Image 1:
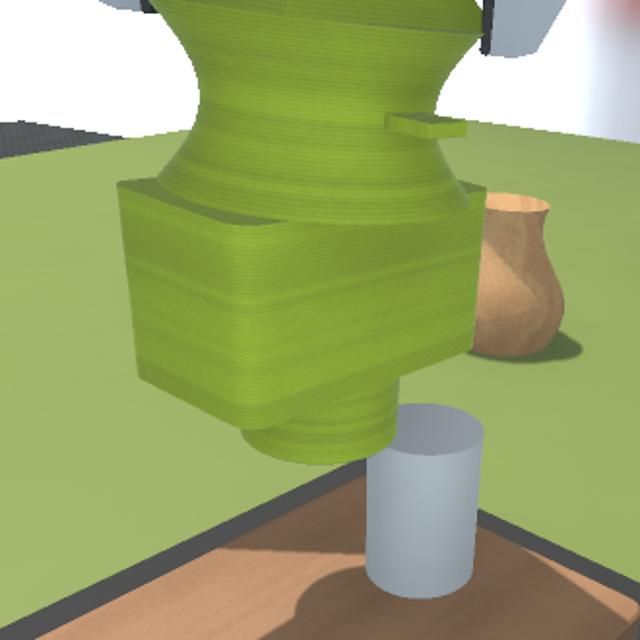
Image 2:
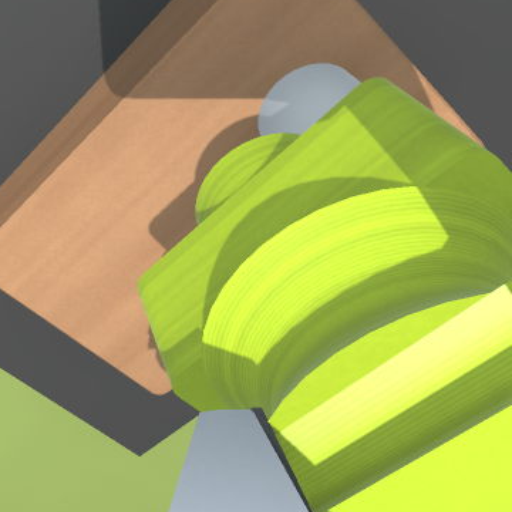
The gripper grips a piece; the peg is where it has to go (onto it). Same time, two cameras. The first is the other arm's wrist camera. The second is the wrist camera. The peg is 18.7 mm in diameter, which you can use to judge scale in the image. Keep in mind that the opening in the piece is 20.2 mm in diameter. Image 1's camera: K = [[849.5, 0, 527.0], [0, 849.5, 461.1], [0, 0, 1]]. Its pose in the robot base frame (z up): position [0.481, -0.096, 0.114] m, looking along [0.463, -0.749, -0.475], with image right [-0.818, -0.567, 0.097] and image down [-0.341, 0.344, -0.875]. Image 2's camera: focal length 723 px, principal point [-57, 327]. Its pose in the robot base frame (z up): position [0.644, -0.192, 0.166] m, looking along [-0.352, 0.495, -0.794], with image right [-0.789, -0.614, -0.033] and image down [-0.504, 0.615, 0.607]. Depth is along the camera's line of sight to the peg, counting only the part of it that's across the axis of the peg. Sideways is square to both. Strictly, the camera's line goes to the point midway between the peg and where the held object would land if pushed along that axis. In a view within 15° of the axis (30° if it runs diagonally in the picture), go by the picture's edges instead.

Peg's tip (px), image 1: [425, 427]
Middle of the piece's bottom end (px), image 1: [320, 428]
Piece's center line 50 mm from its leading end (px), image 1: [320, 74]
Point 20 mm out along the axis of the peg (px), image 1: [431, 308]
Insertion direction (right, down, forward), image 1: [-0.10, 0.87, 0.47]
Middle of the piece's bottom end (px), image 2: [265, 197]
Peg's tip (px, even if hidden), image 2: [367, 171]
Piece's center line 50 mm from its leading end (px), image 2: [412, 399]
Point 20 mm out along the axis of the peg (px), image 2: [426, 231]
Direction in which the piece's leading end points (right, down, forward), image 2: [0.01, -0.61, 0.79]
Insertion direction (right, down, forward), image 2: [0.03, -0.61, 0.79]
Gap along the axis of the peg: 1 mm
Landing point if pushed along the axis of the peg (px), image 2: [263, 194]
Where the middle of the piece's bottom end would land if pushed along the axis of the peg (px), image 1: [320, 434]
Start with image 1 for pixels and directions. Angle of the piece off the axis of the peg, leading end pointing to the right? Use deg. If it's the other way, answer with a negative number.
-1.2
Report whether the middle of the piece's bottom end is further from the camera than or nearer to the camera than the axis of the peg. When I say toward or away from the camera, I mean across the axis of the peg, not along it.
Nearer
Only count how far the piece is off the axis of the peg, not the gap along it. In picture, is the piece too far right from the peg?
No
